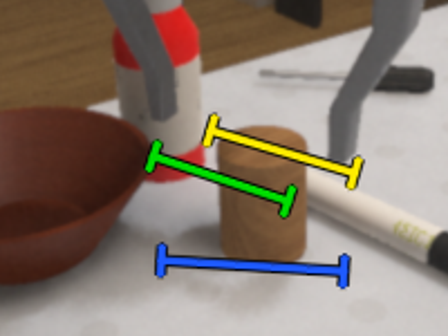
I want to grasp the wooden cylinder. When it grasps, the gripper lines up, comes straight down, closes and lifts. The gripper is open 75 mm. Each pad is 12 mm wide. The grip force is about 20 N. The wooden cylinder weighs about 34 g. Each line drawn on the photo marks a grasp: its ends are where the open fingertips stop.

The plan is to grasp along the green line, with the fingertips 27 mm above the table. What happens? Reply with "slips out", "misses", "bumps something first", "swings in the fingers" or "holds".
bumps something first
